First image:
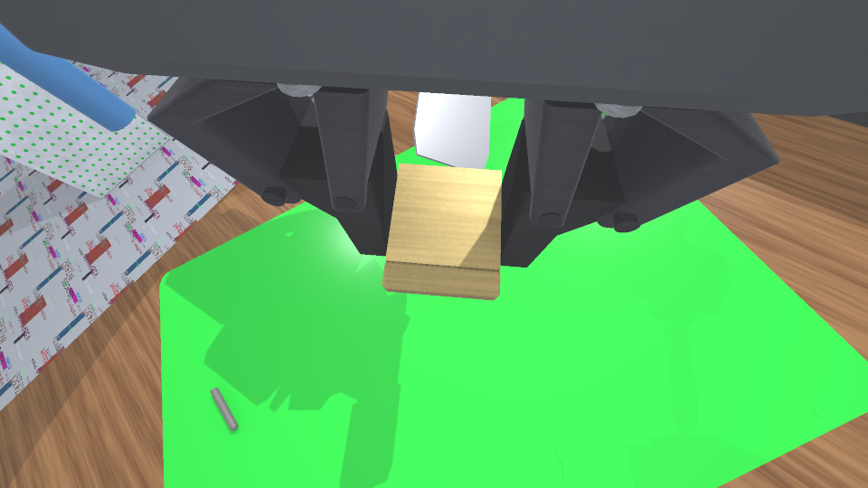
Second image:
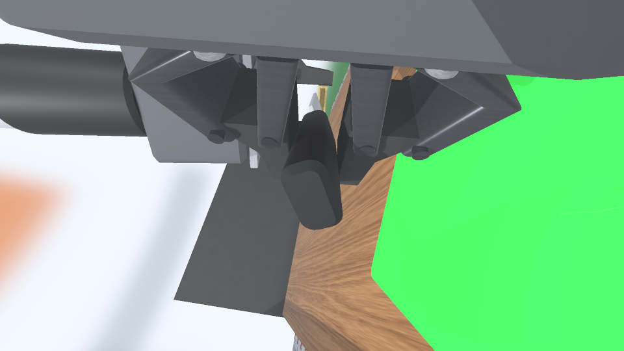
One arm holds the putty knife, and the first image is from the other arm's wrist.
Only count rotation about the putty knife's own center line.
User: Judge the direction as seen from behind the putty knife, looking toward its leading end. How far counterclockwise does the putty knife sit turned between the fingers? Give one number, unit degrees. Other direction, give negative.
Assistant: 23.4

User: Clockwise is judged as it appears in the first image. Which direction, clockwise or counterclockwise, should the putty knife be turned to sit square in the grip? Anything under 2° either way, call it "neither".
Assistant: Counterclockwise
